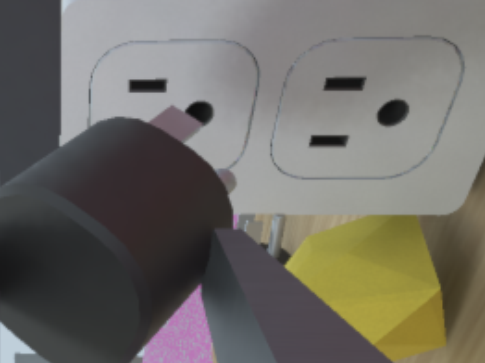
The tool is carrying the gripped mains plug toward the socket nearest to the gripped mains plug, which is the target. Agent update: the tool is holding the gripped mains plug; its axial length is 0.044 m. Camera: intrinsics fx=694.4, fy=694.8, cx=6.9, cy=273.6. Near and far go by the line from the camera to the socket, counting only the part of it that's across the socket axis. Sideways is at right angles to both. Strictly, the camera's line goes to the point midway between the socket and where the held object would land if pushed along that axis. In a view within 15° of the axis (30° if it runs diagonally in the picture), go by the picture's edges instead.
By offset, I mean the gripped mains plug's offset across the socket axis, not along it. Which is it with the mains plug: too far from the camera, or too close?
Too close to the camera, 3 mm.
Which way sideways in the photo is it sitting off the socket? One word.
right
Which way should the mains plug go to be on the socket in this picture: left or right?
left
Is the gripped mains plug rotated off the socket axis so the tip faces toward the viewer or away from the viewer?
Away
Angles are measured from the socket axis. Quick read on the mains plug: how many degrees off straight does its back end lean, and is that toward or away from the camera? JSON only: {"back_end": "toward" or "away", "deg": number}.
{"back_end": "toward", "deg": 14}
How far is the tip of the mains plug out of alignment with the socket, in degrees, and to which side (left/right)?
31 degrees, right
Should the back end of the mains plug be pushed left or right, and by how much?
Right, 31°
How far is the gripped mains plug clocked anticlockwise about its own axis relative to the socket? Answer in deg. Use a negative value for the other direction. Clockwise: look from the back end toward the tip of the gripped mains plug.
-18
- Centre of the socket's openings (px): [170, 114]
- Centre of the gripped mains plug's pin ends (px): [196, 161]
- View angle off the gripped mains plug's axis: 35 deg
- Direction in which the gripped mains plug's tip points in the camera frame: [0.62, -0.50, 0.61]
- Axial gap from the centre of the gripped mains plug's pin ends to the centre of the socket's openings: 25 mm
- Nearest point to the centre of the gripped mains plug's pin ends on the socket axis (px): [184, 179]
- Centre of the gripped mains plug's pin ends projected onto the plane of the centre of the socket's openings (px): [179, 97]
